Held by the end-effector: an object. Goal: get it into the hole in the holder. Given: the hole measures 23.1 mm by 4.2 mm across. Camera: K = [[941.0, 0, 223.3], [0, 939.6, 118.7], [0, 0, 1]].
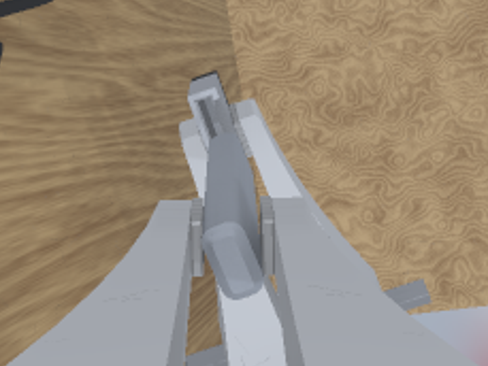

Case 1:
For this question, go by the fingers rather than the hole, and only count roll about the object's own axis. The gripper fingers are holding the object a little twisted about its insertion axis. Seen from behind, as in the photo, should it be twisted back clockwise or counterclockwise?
Clockwise
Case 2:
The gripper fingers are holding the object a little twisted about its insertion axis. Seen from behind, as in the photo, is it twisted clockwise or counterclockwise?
Counterclockwise
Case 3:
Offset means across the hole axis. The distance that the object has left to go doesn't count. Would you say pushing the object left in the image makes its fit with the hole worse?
No
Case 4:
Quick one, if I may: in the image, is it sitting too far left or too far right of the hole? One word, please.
right
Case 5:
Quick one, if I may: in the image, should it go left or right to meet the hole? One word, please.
left
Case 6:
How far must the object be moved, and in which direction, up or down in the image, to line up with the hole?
3.5 mm down
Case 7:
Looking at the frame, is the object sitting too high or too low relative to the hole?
Too high
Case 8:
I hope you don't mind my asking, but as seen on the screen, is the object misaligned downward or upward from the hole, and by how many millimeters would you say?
Upward, 3.5 mm
